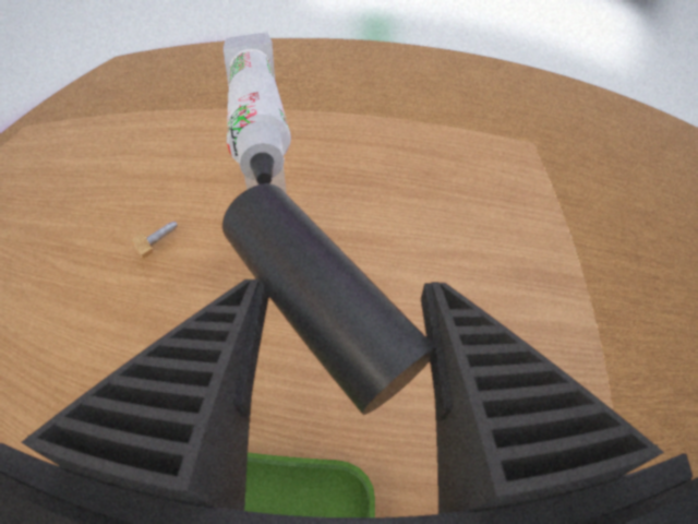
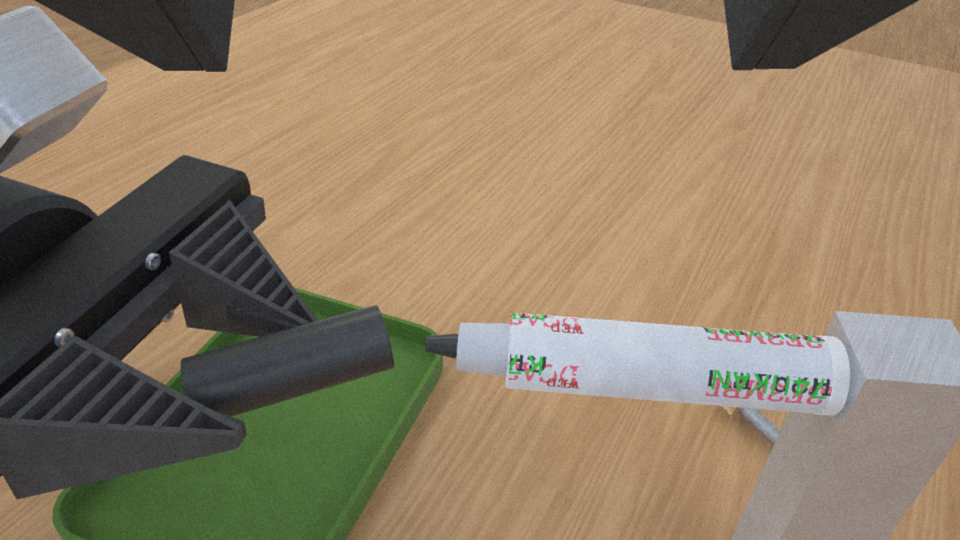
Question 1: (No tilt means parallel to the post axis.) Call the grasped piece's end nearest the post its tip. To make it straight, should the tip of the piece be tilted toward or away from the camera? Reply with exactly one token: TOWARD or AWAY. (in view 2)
TOWARD
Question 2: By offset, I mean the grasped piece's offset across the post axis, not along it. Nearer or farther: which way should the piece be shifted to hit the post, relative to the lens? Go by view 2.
Nearer
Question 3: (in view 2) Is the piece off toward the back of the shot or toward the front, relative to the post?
Toward the back
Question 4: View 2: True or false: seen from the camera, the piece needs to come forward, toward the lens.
True
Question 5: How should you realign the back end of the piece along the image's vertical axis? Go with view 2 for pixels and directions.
Tilt it up
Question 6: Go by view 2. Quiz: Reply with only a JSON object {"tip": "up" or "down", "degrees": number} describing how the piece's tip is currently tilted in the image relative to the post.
{"tip": "up", "degrees": 21}
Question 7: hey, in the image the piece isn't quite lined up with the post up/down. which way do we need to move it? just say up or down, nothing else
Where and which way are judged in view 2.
down
